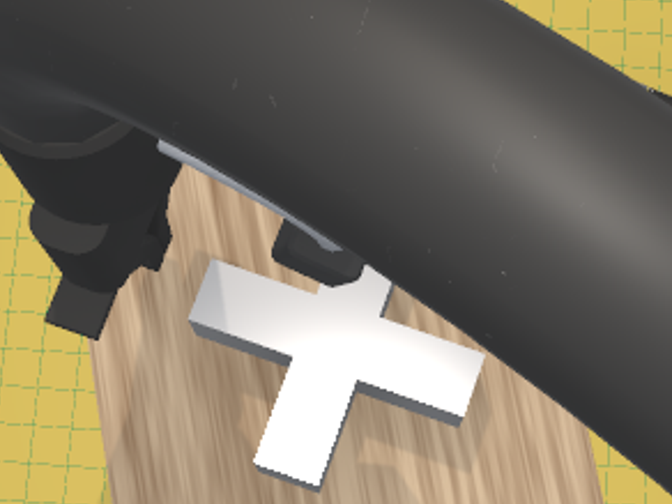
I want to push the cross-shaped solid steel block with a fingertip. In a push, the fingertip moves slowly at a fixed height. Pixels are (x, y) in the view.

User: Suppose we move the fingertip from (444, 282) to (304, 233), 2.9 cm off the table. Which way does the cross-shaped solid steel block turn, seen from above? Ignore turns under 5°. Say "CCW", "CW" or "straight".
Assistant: CCW
